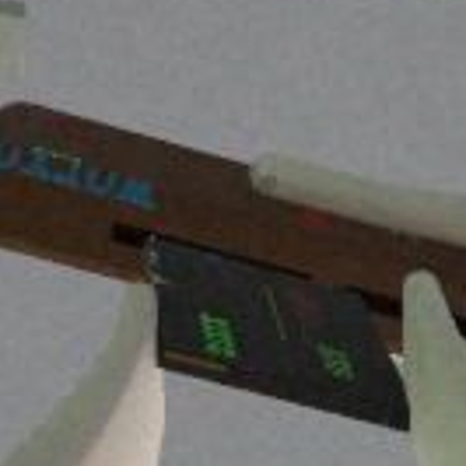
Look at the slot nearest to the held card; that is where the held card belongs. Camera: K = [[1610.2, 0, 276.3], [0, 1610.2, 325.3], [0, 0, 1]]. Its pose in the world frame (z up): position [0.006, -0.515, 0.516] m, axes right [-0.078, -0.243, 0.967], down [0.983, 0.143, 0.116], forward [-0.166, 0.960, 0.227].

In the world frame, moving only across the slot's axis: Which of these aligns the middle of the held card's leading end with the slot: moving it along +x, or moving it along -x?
+x

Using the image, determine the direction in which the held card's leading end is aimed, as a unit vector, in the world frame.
[-0.49, 0.87, 0.06]

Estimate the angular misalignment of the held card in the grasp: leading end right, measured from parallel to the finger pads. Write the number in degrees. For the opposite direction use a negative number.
-6

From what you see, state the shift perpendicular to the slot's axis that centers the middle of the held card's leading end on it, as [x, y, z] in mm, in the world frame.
[3.1, 2.2, -3.6]

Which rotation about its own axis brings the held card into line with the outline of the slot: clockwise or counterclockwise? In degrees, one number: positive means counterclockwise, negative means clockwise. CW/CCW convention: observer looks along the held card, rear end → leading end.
1

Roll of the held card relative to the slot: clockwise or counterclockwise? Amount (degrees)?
Clockwise, 1 degree

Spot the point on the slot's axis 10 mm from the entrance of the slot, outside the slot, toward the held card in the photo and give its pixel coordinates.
(212, 282)

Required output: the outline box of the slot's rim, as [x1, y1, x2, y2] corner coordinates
[108, 220, 313, 294]

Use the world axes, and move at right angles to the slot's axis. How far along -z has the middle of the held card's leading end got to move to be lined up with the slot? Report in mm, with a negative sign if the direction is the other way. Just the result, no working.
3.6

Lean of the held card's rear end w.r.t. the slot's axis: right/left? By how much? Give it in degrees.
Right, 4 degrees

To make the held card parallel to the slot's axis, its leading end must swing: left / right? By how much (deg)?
Right, 4 degrees

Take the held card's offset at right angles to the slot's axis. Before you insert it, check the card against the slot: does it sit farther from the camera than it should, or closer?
Closer

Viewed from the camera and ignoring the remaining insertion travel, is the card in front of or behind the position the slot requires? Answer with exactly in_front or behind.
in_front

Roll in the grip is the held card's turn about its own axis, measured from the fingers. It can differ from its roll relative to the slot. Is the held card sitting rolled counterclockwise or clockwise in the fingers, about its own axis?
Clockwise

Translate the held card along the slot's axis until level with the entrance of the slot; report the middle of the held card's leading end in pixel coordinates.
(247, 232)

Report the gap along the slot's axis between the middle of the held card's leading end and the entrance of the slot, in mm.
17.2 mm

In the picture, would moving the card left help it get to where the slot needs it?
Yes

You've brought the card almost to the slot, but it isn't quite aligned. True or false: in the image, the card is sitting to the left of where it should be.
False

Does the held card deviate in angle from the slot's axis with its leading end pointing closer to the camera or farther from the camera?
Closer

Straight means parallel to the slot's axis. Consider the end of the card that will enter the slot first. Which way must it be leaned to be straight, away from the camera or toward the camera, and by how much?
Away from the camera, 3°

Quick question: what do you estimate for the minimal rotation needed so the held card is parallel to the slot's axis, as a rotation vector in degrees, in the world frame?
[4, 2, -2]

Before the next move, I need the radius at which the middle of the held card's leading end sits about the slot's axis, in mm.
5.2 mm

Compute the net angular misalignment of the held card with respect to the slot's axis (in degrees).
5 degrees
